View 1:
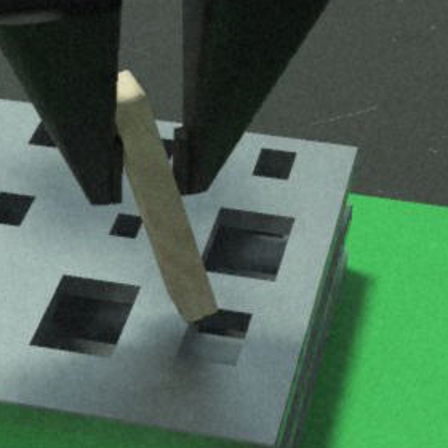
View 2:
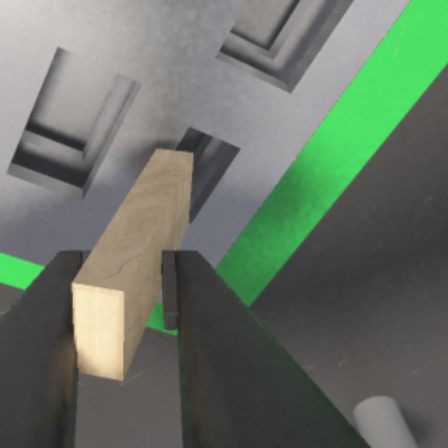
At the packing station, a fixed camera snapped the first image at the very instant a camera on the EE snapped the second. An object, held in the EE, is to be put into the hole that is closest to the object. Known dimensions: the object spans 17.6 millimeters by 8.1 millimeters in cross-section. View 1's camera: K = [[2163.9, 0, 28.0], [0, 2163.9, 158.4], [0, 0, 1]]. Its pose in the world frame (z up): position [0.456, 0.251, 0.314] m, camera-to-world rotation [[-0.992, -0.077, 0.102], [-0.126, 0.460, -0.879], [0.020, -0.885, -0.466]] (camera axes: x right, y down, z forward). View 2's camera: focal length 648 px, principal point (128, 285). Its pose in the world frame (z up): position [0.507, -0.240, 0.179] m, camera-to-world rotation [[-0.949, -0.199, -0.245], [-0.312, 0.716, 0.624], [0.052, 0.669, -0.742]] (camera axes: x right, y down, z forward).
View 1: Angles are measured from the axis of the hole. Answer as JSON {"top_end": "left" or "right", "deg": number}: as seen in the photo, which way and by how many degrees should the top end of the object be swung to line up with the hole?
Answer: {"top_end": "right", "deg": 20}
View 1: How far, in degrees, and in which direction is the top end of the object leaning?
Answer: 20° to the left
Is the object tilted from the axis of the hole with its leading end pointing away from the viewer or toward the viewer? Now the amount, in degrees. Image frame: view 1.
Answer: toward, 2°
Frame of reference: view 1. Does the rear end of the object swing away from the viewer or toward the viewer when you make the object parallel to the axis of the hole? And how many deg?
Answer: toward, 2°
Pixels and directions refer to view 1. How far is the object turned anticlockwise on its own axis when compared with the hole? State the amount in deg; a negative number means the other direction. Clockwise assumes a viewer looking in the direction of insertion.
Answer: 26
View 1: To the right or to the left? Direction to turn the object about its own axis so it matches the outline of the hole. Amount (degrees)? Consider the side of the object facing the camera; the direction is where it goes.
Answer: left, 26°
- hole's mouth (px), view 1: (214, 335)
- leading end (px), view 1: (193, 302)
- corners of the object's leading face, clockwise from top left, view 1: (170, 294), (198, 283), (216, 312), (187, 323)
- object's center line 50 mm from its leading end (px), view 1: (126, 108)
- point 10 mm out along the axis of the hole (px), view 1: (217, 297)
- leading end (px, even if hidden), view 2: (173, 187)
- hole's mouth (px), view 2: (190, 177)
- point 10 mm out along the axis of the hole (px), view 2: (195, 202)
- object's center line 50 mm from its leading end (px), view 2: (107, 316)
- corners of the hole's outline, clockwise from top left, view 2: (189, 126), (241, 148), (191, 223), (142, 205)
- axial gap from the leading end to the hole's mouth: 7.4 mm
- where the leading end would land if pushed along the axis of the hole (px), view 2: (170, 169)
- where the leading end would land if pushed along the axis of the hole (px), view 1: (191, 330)
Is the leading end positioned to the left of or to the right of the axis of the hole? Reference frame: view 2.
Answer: left
